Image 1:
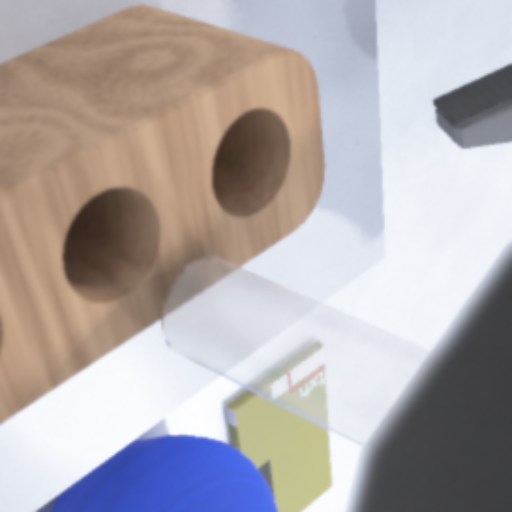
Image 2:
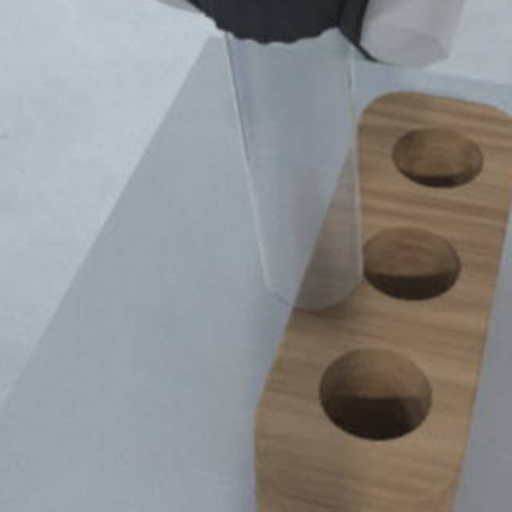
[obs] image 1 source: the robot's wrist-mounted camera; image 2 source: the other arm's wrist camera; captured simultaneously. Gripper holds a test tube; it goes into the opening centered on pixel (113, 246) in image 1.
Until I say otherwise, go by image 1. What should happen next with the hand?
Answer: Swing the test tube's tail end 3° toward the bottom of the picture and 7° nearer to the camera, pivoting on its tip. Shift the test tube 0.2 cm toward the top of the picture and 1.5 cm nearer to the camera. Then push it straight in.
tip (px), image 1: (192,303)
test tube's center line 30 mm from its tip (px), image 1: (381,391)
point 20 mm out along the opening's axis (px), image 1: (224,306)
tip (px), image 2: (314,272)
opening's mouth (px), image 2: (409,262)
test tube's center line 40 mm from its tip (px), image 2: (289,55)
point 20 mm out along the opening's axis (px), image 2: (423,158)
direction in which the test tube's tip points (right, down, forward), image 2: [0.08, 0.61, 0.79]
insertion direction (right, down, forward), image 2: [-0.01, 0.68, 0.73]
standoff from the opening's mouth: 0.3 cm
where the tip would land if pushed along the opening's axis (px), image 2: (313,285)
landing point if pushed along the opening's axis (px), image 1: (180,296)

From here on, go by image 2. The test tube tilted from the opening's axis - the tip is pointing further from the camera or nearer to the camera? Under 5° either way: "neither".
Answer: further

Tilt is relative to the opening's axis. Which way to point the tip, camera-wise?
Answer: Toward the camera.
